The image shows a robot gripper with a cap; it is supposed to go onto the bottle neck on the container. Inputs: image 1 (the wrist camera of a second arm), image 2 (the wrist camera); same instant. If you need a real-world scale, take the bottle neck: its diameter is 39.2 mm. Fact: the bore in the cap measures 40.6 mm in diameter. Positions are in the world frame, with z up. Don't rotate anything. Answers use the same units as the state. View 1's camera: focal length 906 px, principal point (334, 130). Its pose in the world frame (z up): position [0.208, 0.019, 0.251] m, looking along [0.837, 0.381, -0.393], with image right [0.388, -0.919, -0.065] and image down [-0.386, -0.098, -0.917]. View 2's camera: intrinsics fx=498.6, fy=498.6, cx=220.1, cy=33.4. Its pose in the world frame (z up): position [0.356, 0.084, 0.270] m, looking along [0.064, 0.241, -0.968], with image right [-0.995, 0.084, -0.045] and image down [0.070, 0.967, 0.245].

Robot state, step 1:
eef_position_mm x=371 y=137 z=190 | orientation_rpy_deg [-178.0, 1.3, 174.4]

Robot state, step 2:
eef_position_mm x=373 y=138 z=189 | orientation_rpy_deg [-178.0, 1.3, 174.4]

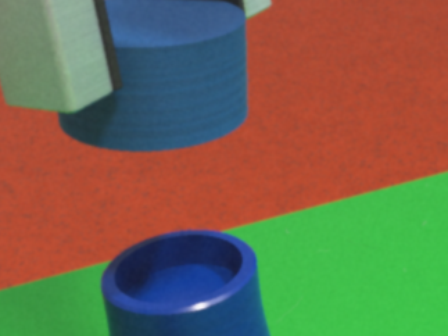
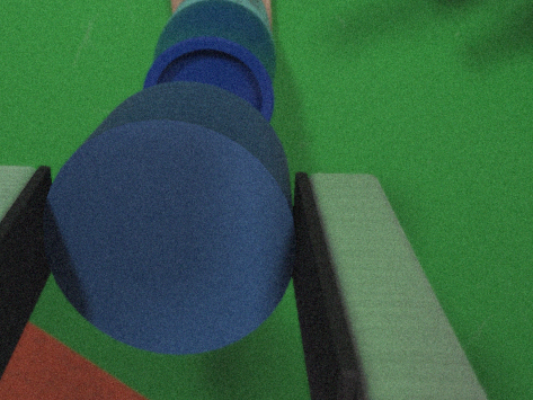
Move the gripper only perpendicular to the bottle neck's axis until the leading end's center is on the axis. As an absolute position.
x=371 y=137 z=189
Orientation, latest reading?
[-178.0, 1.3, 174.4]
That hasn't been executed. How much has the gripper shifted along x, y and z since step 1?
x=2 y=1 z=-1
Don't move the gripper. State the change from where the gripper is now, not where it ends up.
x=0 y=0 z=0
